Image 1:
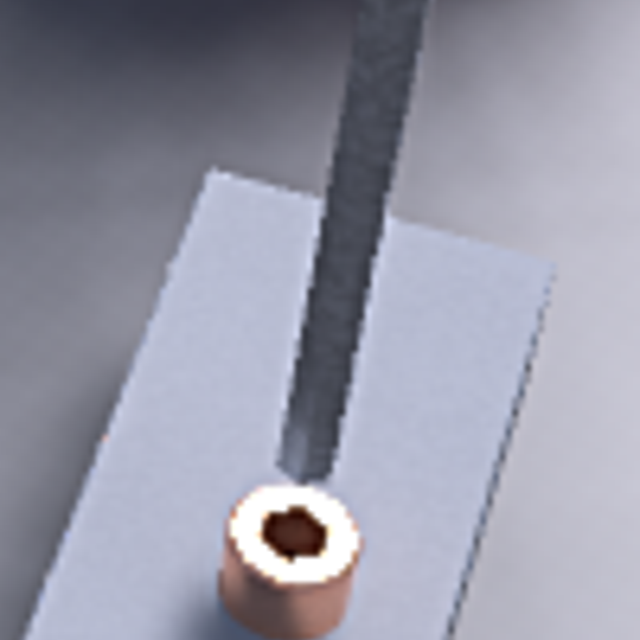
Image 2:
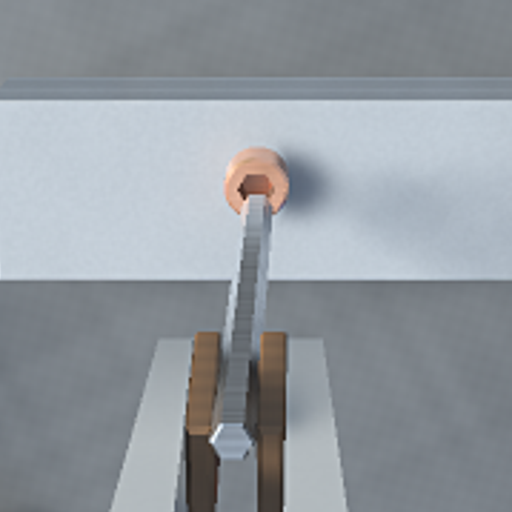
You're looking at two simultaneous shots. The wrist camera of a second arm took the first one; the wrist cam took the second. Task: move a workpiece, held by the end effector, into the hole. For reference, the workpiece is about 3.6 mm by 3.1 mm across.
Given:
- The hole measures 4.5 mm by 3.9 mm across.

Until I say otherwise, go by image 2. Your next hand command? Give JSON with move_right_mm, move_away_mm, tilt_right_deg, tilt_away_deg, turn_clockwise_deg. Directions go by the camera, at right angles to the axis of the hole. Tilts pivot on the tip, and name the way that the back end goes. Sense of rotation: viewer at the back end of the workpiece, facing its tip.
{"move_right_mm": -0.3, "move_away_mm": 0.0, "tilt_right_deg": 0, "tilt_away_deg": 0, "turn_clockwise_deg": 0}
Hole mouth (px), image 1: (294, 533)
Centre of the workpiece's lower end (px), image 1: (306, 464)
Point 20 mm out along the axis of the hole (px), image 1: (338, 303)
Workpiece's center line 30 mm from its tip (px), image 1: (379, 90)
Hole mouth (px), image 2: (256, 189)
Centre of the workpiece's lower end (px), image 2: (257, 206)
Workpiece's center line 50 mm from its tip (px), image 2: (239, 379)
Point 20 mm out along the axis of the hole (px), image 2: (250, 243)
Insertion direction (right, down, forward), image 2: [0.00, -0.19, 0.98]
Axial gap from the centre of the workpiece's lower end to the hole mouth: 6.6 mm
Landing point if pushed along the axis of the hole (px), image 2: (258, 189)
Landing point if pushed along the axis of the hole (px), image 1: (292, 537)
